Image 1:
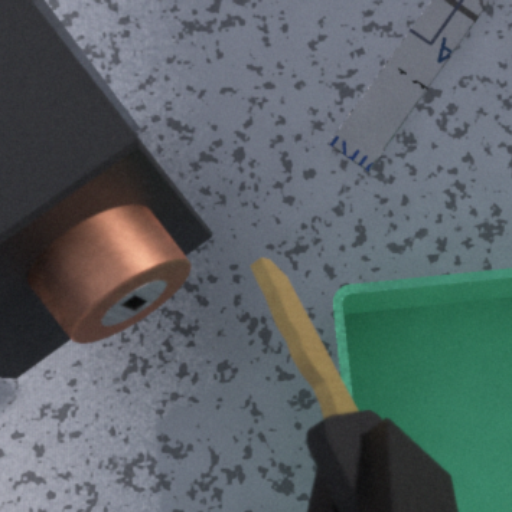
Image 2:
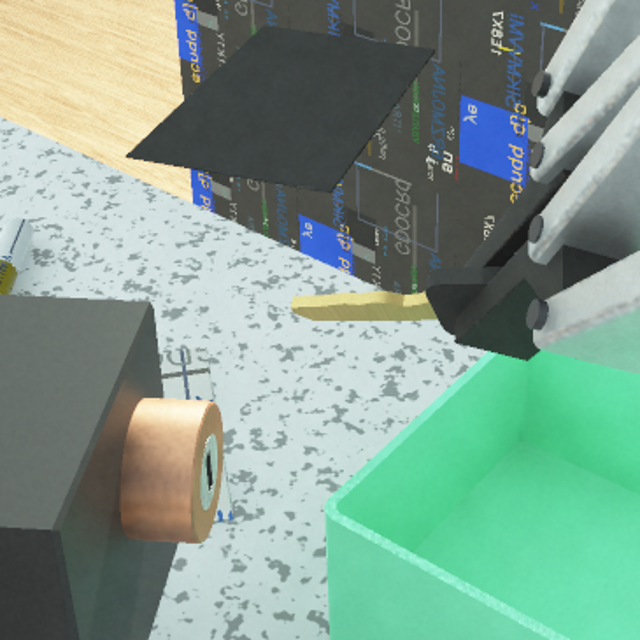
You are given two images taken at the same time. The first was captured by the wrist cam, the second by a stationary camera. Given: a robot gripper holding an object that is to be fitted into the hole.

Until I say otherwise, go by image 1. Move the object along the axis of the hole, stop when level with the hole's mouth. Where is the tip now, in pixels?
(209, 197)
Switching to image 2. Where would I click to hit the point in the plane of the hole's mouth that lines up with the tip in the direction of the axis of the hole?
(225, 301)
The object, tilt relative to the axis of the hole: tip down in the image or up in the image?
Down
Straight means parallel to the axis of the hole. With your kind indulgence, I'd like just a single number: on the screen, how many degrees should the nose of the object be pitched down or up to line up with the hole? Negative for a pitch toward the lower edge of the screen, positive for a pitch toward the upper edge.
+2.1°
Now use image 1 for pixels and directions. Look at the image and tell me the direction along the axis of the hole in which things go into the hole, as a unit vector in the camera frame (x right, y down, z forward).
[-0.61, -0.79, 0.02]
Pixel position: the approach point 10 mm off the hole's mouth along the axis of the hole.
(166, 344)
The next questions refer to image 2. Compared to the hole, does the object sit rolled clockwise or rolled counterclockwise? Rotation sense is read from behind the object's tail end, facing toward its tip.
Counterclockwise
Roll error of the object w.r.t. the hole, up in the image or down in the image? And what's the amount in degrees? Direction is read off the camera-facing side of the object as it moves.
Down, 24.7 deg
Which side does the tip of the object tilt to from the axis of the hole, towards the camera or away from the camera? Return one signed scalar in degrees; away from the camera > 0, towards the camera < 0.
14.7
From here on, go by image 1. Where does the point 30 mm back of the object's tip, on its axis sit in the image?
(345, 426)
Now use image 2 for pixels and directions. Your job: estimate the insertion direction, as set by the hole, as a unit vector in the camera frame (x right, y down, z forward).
[-1.00, -0.04, 0.05]
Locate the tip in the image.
(293, 305)
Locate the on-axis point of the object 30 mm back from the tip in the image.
(443, 304)
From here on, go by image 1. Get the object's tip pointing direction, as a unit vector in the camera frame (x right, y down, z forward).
[-0.47, -0.85, 0.23]
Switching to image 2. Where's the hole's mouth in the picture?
(209, 471)
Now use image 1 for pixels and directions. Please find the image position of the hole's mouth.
(134, 303)
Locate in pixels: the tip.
(259, 262)
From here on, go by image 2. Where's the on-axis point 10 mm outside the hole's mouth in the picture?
(262, 474)
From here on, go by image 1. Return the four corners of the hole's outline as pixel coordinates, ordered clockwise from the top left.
(120, 305), (134, 294), (148, 301), (134, 311)
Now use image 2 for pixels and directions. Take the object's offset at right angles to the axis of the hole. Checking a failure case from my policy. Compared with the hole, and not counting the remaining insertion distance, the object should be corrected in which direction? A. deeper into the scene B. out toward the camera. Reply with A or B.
B
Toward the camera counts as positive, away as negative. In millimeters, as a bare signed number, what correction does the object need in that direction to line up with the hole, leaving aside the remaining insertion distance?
3.0
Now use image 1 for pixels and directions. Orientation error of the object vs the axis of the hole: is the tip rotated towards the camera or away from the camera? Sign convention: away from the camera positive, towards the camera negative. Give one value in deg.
10.5
